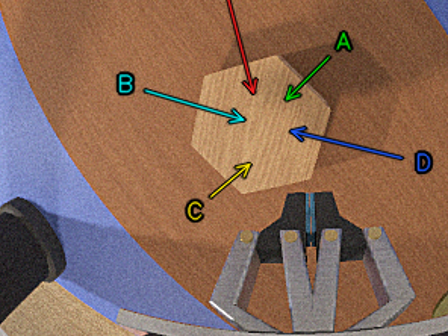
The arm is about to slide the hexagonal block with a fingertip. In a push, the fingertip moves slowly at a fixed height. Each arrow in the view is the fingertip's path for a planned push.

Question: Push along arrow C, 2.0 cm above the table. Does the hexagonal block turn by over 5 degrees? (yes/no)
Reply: yes
